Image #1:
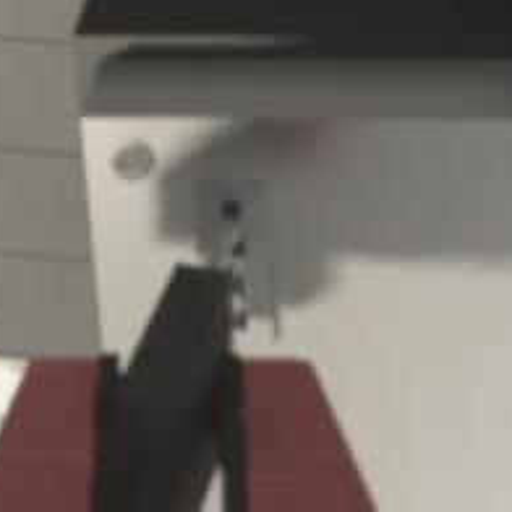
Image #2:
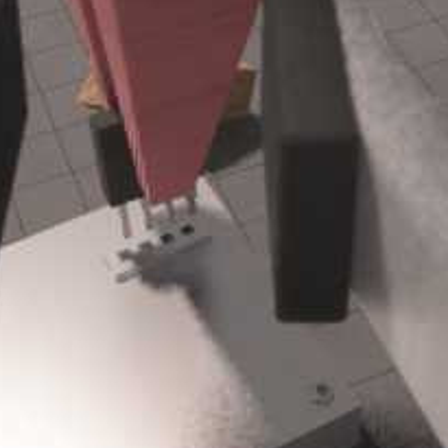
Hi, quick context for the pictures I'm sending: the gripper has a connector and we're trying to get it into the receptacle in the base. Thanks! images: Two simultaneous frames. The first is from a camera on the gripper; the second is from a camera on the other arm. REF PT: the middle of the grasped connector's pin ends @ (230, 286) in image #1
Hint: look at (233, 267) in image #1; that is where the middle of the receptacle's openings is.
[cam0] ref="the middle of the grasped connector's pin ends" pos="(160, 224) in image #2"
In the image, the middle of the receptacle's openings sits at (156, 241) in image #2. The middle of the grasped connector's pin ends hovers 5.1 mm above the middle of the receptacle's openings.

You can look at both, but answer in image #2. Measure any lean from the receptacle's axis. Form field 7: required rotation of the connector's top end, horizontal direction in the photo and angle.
Right, 4°
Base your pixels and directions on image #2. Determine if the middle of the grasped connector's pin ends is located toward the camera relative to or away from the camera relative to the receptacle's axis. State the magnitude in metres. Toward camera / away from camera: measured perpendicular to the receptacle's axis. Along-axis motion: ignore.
0.000 m
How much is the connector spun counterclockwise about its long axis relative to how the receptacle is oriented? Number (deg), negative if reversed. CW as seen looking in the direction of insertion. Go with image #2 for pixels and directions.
-4
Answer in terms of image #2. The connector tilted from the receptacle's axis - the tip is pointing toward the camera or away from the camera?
Toward
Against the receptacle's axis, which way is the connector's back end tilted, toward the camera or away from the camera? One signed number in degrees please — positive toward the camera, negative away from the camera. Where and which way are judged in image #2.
-10
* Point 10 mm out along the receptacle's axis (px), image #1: (226, 323)
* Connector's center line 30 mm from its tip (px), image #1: (149, 478)
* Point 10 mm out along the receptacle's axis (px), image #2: (153, 210)
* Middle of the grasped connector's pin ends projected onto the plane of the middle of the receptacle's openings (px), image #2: (161, 239)
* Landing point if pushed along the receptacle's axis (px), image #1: (233, 258)
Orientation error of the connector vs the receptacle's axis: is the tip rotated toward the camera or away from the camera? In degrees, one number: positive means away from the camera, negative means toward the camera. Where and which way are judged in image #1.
-1
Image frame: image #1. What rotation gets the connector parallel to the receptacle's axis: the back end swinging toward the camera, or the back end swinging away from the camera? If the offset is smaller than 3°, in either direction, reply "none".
none
